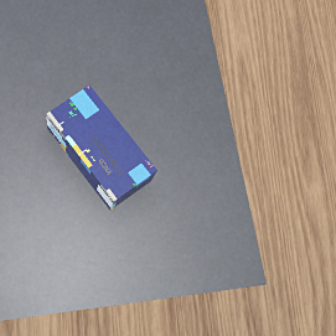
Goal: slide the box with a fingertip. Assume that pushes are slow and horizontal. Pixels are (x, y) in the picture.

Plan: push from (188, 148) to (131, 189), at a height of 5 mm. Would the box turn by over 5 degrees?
Yes
